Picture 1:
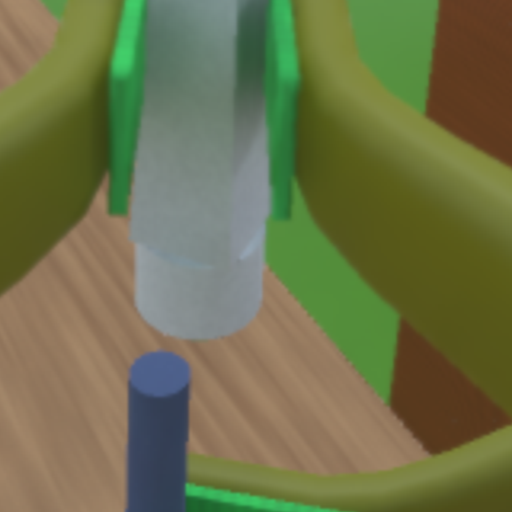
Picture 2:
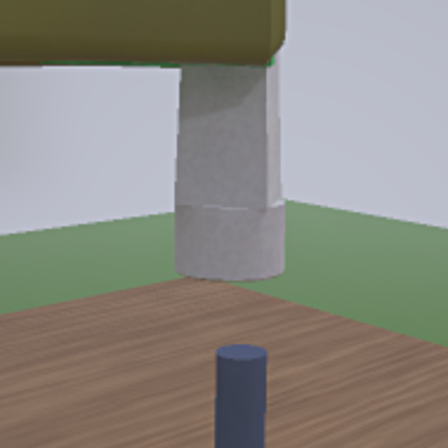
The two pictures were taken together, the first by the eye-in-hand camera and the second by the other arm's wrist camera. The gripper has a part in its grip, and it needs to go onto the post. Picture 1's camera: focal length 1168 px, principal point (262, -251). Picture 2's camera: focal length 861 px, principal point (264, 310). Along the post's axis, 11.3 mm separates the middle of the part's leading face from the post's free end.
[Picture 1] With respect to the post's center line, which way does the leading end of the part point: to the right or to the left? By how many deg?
left, 0.1 degrees
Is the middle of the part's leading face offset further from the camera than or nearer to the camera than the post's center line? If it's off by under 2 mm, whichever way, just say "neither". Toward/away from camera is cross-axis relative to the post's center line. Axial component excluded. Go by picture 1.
nearer
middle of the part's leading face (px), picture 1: (198, 297)
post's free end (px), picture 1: (159, 373)
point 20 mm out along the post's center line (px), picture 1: (165, 206)
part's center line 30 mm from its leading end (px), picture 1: (209, 28)
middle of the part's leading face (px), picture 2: (229, 270)
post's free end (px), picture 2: (241, 351)
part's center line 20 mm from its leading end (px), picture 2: (231, 97)
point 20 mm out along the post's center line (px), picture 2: (244, 193)
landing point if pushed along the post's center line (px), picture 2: (227, 361)
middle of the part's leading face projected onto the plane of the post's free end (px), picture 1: (194, 392)
